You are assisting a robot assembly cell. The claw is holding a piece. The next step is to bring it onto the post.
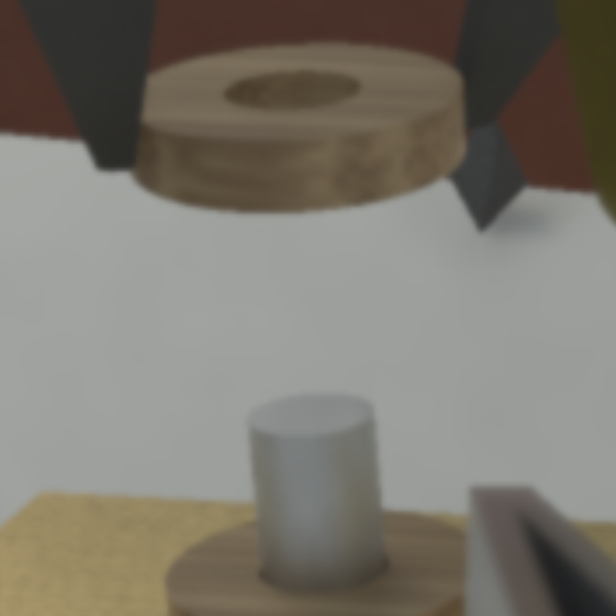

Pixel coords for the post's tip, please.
(310, 413)

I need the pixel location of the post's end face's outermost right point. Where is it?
(374, 408)

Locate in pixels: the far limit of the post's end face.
(309, 393)

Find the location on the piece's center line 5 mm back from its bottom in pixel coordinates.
(294, 119)

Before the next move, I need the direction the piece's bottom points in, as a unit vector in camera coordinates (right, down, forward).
[0.06, 0.93, 0.35]

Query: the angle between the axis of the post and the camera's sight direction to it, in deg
71°

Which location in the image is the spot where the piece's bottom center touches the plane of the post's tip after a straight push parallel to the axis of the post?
(318, 413)

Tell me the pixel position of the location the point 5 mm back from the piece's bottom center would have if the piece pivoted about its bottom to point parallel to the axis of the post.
(293, 119)

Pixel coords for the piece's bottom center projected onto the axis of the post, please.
(288, 159)

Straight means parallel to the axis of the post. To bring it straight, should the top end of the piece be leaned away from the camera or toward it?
Lean it 5 degrees away from the camera.

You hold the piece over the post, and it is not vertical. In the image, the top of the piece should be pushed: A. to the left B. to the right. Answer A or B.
A

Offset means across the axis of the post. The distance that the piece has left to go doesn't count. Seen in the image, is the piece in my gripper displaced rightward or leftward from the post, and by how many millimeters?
Rightward, 1.0 mm

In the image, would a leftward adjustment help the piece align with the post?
Yes
